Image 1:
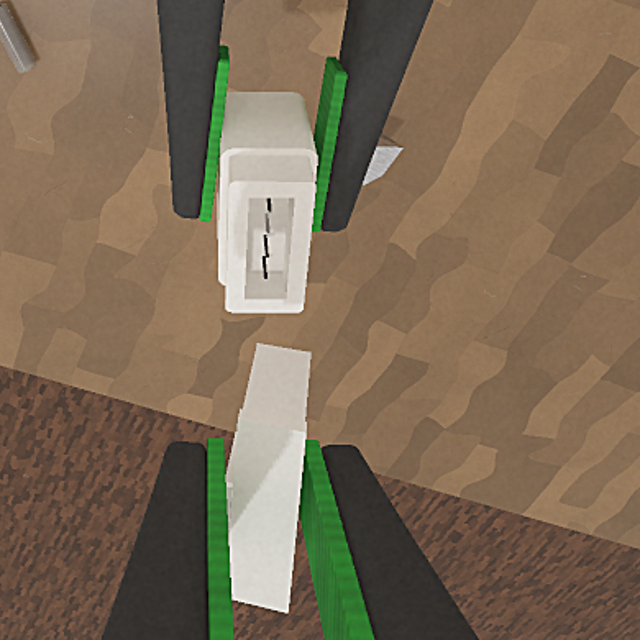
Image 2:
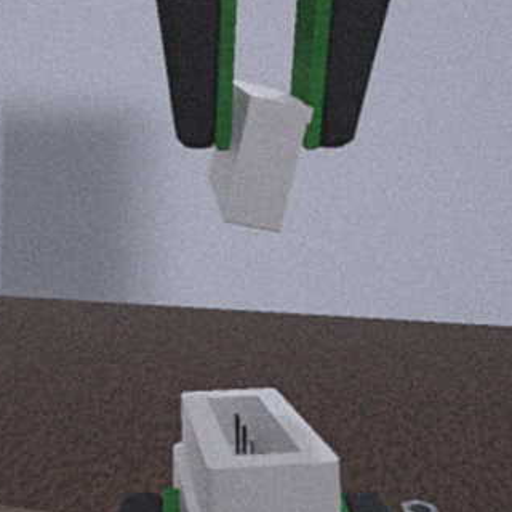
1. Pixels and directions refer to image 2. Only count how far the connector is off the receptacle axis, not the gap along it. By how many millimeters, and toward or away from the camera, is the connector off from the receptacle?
5.8 mm away from the camera.
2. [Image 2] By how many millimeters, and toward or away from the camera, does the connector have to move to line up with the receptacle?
5.8 mm toward the camera.
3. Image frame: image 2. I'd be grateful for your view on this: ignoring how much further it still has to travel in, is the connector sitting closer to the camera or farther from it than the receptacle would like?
farther
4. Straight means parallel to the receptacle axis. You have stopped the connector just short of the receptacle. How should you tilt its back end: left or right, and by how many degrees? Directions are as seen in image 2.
Left, 14.5°
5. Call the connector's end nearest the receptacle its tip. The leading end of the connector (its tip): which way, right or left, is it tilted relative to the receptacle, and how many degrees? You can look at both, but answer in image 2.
Left, 14.5°
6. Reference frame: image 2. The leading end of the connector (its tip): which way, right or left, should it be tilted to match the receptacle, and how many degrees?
Right, 14.5°
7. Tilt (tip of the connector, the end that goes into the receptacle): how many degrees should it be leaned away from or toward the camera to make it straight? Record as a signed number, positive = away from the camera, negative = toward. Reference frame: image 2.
-15.3°
